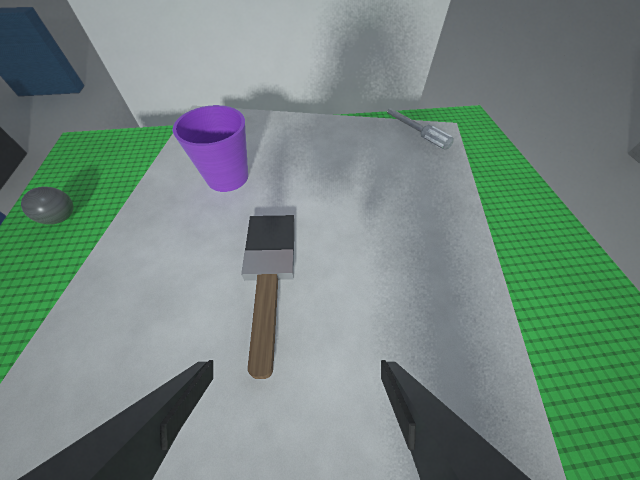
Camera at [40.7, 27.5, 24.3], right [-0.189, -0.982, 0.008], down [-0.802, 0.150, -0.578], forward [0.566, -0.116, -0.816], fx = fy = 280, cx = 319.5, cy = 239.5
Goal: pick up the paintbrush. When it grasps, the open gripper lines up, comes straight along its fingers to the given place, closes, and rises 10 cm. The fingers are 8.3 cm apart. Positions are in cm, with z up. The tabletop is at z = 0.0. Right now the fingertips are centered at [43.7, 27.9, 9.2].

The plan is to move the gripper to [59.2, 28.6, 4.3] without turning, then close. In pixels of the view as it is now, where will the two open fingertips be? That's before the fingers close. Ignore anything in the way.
[226, 207] and [313, 207]

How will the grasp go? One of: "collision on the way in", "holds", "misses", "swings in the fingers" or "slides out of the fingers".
misses

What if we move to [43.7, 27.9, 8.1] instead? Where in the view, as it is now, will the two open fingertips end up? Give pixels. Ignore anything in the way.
[219, 372] and [377, 373]

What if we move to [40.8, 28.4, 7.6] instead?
[212, 441] and [384, 440]
